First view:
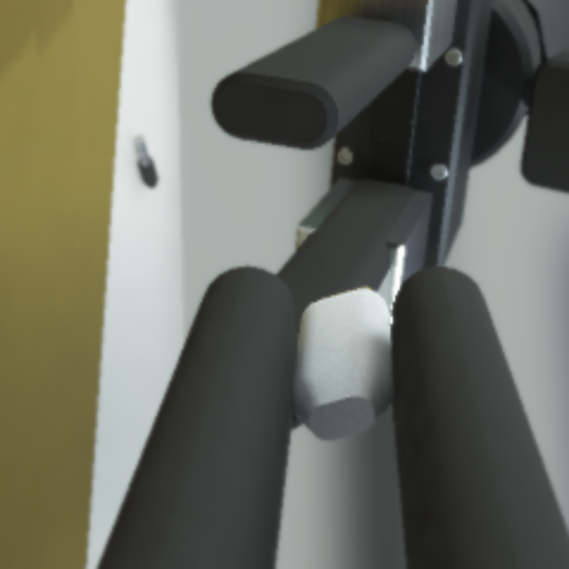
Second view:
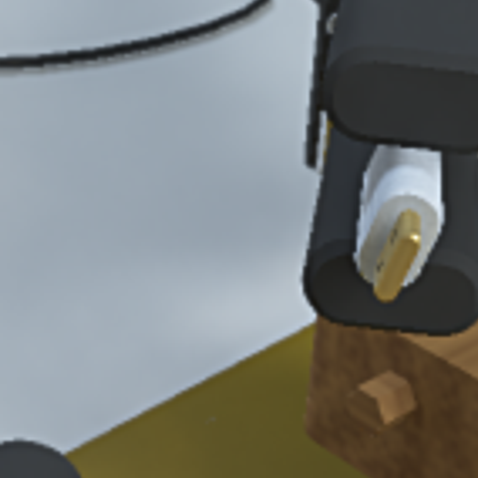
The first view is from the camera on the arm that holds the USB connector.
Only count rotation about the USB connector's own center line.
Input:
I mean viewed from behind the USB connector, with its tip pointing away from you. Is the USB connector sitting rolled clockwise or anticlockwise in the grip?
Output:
Anticlockwise
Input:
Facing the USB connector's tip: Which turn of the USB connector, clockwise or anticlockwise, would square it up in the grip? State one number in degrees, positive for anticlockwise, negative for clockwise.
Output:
17
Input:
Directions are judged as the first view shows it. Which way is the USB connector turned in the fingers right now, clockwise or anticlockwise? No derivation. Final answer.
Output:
Anticlockwise
